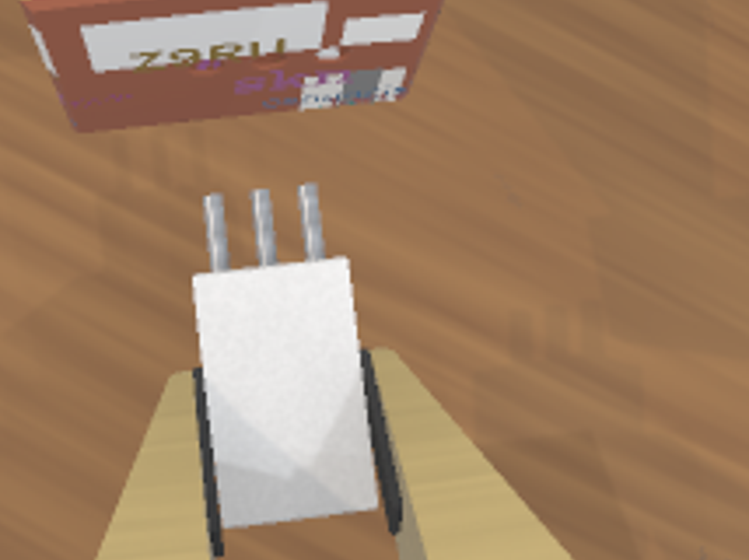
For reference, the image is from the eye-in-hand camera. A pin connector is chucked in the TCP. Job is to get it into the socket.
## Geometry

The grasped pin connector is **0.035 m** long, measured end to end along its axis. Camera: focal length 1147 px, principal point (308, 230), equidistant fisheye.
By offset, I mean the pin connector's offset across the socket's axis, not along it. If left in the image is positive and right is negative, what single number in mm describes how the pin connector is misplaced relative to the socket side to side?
+2.4 mm
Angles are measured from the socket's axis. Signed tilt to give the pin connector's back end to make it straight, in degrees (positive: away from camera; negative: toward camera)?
-7°
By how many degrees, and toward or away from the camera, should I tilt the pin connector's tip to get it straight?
7 degrees, away from the camera.
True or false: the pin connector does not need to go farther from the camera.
True
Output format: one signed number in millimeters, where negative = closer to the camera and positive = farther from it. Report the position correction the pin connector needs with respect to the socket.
-32.5
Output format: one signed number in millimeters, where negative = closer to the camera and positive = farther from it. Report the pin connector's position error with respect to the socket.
32.5
